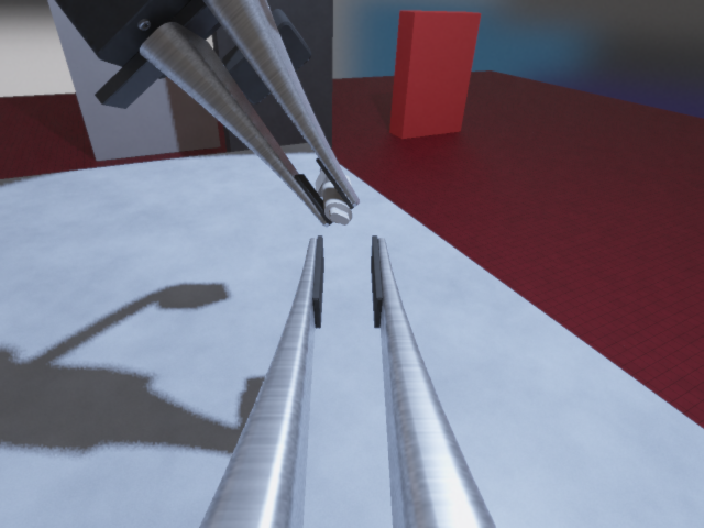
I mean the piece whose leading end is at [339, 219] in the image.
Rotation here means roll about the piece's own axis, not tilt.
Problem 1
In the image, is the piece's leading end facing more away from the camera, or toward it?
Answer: Toward

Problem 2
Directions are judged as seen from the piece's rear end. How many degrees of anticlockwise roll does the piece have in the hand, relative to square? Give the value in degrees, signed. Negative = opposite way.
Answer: -25
